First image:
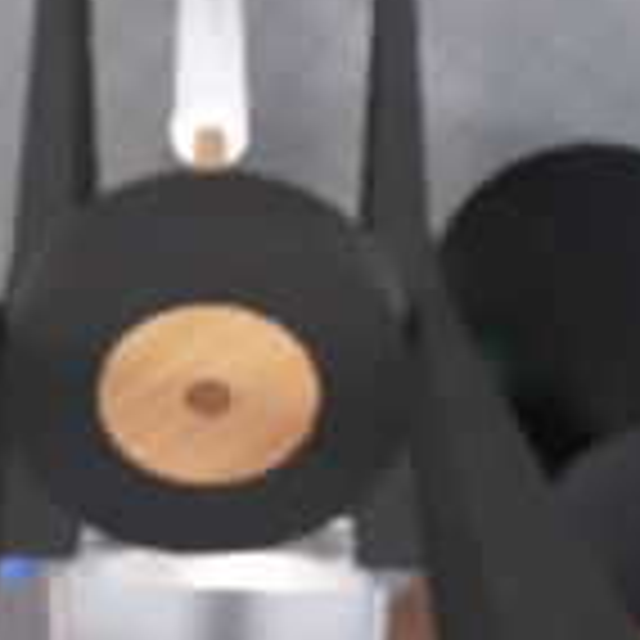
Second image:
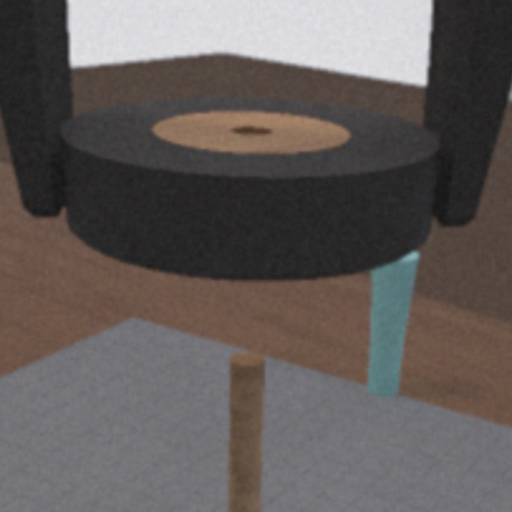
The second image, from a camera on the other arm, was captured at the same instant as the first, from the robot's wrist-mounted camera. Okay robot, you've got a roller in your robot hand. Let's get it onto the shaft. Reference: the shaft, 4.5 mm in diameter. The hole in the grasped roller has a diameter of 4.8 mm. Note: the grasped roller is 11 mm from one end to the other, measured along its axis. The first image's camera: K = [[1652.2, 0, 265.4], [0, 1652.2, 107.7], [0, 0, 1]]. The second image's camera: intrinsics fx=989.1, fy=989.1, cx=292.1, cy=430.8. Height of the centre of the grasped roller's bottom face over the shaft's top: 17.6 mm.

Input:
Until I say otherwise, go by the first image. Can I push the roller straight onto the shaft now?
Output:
Yes. It's lined up and straight, so slide it straight on.
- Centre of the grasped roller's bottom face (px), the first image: [208, 336]
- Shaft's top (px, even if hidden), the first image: [209, 249]
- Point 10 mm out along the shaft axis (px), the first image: [209, 297]
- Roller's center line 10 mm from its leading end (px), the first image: [208, 393]
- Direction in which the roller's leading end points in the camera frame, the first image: [-0.03, -0.46, 0.89]
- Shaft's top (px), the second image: [247, 358]
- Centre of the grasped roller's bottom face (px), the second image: [250, 223]
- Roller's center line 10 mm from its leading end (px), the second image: [251, 137]
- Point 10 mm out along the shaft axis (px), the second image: [248, 284]
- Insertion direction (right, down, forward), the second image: [-0.04, 0.88, 0.47]
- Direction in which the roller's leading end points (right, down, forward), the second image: [-0.04, 0.88, 0.47]
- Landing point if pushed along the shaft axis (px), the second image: [247, 358]
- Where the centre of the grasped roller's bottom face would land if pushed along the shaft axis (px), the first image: [209, 249]
